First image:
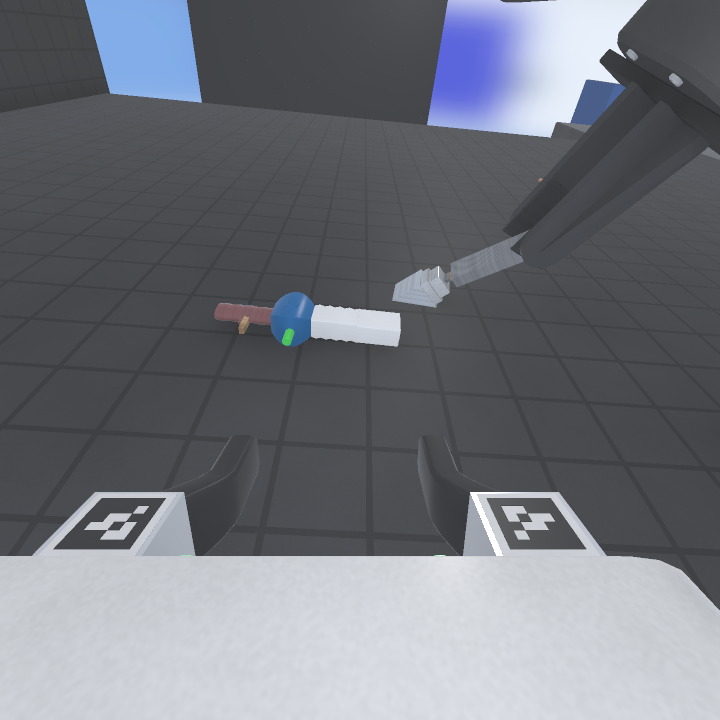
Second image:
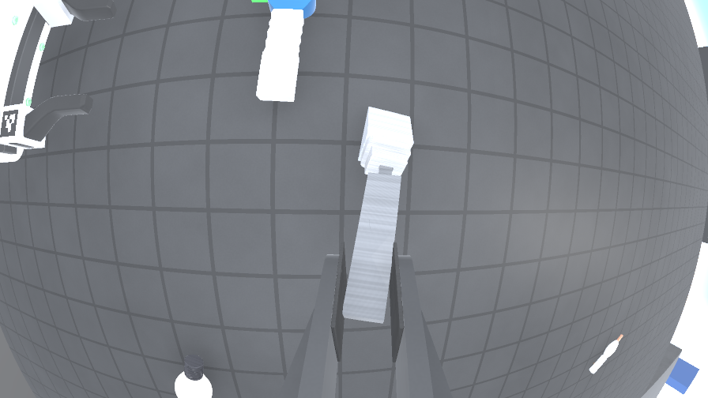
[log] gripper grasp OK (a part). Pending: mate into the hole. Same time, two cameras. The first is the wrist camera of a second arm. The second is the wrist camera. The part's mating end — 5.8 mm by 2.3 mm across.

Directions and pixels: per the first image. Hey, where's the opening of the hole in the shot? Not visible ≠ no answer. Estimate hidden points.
(444, 278)

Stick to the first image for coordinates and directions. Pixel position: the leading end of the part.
(445, 278)

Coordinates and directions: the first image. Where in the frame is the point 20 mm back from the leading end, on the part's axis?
(477, 265)

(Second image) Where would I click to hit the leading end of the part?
(385, 169)

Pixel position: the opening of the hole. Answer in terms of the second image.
(385, 168)

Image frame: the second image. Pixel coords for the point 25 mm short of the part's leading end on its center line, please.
(378, 219)

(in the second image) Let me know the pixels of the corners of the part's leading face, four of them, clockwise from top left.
(379, 167), (392, 169), (392, 172), (379, 170)

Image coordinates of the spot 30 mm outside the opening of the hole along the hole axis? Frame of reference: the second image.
(387, 226)

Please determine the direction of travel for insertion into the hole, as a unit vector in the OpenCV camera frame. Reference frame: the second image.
[0.03, -0.79, 0.61]

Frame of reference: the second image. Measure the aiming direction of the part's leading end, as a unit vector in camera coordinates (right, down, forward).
[0.16, -0.83, 0.53]

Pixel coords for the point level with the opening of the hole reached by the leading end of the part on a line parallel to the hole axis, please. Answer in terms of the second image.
(385, 168)

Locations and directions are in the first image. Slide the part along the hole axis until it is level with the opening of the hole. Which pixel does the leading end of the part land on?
(444, 279)

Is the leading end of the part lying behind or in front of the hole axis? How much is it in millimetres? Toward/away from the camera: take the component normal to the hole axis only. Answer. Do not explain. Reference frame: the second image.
Behind, 0.1 mm

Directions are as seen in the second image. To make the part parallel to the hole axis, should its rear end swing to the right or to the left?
Right

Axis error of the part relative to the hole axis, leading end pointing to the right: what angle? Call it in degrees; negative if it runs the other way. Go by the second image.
8

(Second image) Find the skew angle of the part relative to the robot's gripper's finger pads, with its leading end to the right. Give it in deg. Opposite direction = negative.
8

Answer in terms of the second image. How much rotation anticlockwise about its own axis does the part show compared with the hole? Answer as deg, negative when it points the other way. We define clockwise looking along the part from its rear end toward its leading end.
15

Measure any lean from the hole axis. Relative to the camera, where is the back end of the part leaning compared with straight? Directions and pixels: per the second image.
Away from the camera

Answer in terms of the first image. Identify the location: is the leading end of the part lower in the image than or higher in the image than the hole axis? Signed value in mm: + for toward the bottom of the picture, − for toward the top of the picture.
0.1
